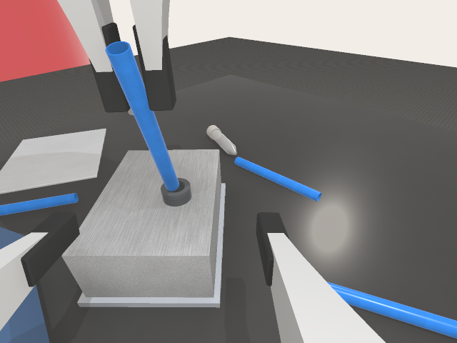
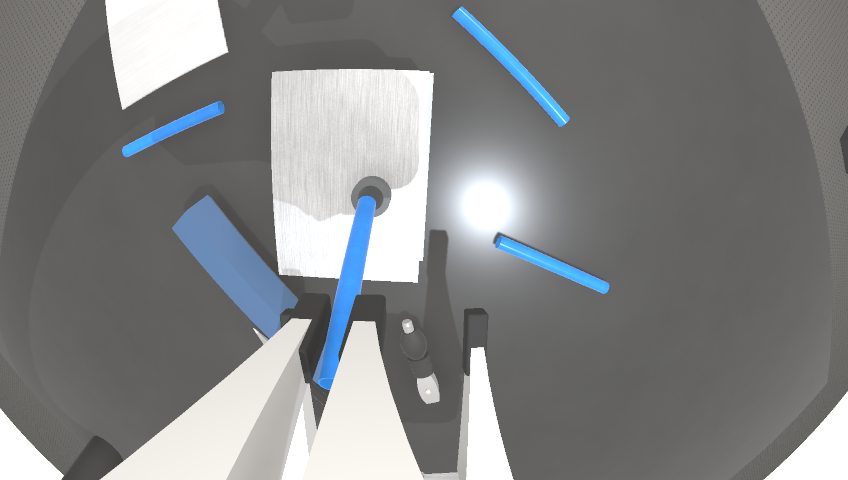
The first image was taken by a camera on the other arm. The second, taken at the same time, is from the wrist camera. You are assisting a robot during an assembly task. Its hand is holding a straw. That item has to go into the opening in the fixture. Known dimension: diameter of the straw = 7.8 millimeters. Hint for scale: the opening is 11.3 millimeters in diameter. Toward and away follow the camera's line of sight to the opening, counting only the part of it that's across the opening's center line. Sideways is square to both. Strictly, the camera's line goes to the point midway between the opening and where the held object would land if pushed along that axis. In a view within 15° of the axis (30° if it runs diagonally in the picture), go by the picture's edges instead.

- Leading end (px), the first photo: (172, 185)
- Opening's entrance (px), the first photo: (175, 186)
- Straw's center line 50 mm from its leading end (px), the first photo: (147, 123)
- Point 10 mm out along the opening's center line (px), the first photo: (173, 172)
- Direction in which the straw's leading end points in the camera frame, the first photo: [0.04, 0.56, 0.83]
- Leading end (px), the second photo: (367, 203)
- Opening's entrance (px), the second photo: (370, 198)
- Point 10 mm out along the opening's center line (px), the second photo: (367, 204)
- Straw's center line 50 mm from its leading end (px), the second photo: (348, 291)
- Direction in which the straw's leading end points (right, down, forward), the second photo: [0.01, -0.65, 0.76]
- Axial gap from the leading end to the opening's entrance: 2 mm
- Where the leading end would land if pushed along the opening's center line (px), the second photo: (367, 202)
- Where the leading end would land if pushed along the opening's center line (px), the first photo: (173, 188)
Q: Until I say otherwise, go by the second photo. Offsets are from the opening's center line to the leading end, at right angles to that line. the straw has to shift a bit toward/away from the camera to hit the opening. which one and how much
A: toward, 2 mm
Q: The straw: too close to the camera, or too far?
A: Too far
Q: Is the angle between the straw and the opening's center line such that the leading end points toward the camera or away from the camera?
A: Toward
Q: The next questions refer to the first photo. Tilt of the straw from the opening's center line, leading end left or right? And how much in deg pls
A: Right, 6°
